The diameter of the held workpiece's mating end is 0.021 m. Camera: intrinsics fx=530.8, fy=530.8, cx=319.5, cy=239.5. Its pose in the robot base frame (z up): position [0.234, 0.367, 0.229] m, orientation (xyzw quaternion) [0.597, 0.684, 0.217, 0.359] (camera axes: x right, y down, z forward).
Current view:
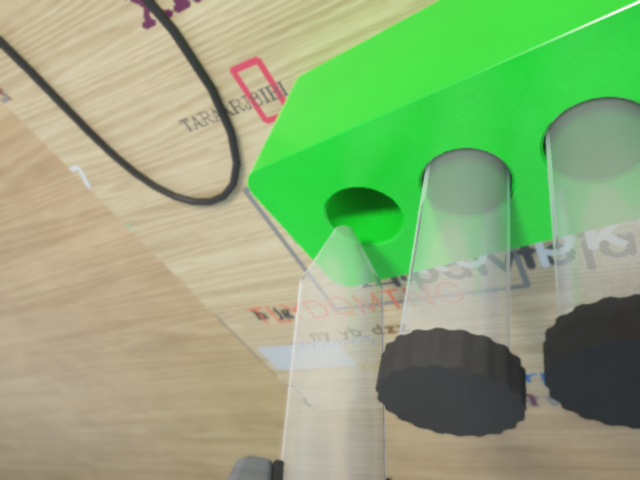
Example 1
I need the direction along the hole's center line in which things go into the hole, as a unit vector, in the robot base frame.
[0.00, 0.00, -1.00]
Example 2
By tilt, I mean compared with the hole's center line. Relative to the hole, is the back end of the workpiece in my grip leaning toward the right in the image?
Yes
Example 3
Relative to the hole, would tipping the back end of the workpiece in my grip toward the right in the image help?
No
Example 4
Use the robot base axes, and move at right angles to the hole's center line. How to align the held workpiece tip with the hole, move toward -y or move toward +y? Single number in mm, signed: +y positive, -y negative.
4.3
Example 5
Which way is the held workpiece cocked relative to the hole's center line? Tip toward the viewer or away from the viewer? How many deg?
1 deg toward
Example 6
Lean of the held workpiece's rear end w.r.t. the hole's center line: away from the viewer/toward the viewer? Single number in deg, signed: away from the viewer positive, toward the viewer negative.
1
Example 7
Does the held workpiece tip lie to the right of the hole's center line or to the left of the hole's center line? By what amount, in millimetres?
4.4 mm left
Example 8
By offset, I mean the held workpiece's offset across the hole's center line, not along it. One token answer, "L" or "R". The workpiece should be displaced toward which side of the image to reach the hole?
R
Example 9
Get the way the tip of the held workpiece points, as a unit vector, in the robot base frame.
[-0.03, -0.17, -0.98]
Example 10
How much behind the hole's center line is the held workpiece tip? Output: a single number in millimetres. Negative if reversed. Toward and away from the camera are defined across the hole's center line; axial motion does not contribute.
-0.6
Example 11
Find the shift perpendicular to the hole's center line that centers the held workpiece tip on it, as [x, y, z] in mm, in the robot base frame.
[1.0, 4.3, 0.0]
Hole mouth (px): (363, 218)
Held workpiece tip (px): (343, 231)
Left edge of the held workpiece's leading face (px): (334, 230)
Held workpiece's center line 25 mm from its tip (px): (340, 309)
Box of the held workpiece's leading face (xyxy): [334, 225, 353, 238]
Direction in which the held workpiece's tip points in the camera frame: [0.06, -0.77, 0.64]
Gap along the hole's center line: 7.6 mm
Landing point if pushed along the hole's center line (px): (349, 212)
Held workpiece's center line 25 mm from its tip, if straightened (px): (322, 305)
